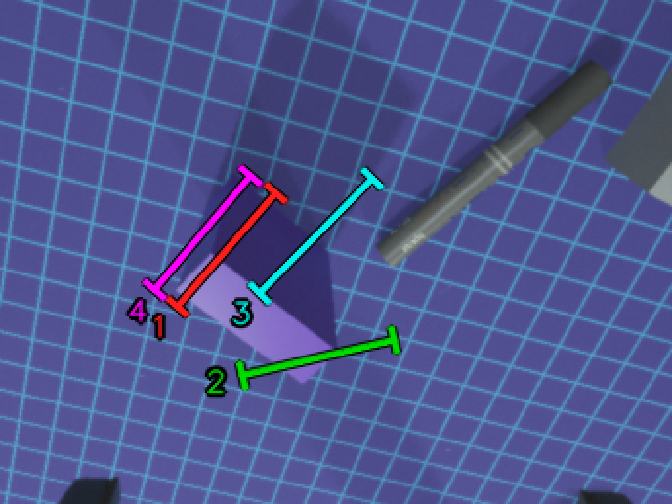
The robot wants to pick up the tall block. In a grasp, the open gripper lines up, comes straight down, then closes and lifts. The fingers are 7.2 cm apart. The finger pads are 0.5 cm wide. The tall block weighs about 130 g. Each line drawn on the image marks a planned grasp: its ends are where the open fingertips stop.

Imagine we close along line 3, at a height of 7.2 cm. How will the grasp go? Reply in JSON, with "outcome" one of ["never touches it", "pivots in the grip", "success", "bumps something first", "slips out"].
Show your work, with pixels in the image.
Open fingertips: (259, 293) and (372, 178)
Way in: a finger hits the tall block at (260, 322).
Answer: {"outcome": "bumps something first"}
